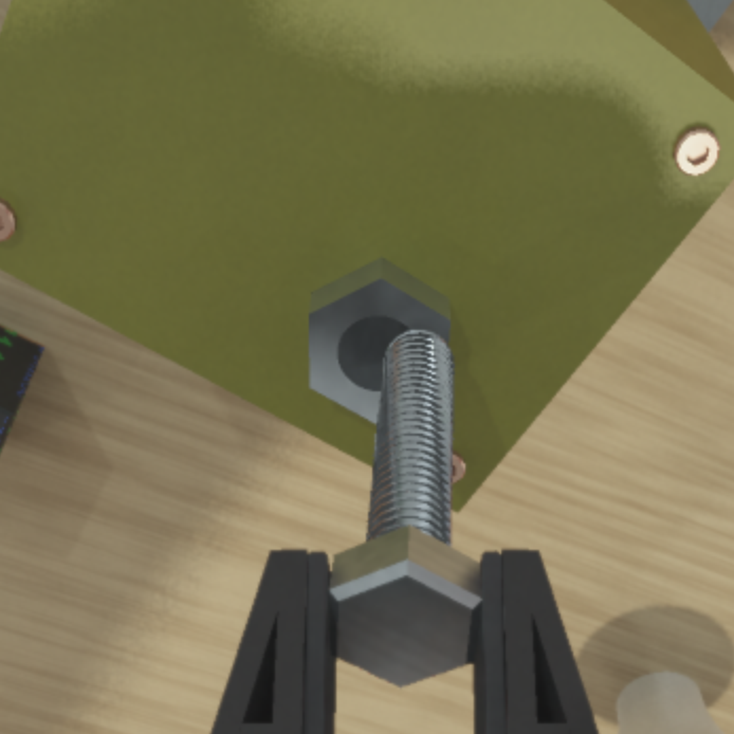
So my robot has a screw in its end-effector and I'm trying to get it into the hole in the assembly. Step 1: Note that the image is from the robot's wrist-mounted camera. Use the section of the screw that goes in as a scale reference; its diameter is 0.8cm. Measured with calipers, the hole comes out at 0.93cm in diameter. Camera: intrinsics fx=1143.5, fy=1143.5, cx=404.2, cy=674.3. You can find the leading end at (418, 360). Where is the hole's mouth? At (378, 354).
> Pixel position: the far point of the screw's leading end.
(418, 391)

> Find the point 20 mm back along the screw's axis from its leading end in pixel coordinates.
(413, 461)

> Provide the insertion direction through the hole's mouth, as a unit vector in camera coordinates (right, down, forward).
[0.00, -0.70, 0.72]

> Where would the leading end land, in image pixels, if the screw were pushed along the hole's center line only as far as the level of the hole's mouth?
(418, 354)

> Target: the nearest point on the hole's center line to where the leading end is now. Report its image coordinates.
(378, 360)

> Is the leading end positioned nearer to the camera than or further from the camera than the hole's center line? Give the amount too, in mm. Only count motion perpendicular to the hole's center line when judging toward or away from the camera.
nearer, 0.1 mm

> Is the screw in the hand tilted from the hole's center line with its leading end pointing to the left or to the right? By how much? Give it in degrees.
right, 2.1°

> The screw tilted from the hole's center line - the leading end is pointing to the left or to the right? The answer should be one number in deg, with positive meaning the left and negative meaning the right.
-2.1

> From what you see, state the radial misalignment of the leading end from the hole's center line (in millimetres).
4.5 mm
